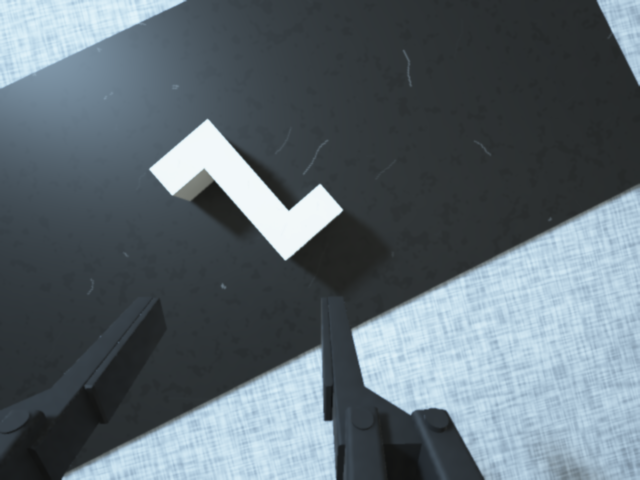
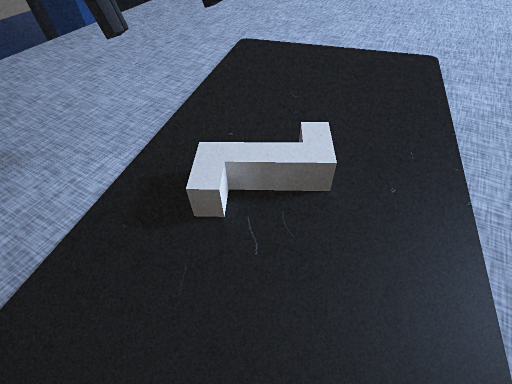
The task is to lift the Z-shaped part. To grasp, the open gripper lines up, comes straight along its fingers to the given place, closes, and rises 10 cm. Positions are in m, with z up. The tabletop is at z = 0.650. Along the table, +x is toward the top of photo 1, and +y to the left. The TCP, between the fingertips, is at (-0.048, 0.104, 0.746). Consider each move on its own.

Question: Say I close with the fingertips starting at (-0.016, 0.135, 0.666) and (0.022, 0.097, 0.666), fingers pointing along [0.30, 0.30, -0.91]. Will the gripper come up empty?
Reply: No

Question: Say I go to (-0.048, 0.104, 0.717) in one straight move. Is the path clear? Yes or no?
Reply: Yes

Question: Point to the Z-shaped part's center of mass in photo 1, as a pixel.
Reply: (251, 193)

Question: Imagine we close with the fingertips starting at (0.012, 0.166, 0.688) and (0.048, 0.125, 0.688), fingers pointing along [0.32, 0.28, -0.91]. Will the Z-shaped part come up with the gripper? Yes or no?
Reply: No

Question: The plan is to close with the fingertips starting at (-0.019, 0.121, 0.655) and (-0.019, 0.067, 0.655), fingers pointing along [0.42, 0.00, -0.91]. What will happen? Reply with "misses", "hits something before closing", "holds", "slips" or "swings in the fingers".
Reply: slips

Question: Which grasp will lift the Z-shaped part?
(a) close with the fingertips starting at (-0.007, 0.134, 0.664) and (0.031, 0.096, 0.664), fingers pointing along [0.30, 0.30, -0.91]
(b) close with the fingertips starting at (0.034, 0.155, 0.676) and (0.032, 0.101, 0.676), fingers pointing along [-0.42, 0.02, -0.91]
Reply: (a)
